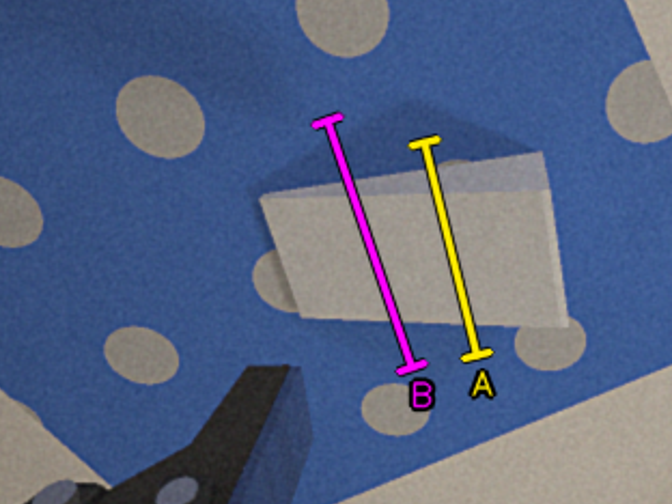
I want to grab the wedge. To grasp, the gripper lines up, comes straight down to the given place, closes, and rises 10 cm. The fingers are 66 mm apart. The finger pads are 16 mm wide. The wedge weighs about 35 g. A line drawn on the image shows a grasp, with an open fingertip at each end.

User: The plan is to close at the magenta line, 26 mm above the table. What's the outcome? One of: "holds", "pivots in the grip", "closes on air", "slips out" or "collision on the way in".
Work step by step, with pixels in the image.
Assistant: Open fingertips: (327, 120) and (411, 367)
Way in: clear.
Between the pads: nothing. They close 11 mm short of it.
Answer: closes on air
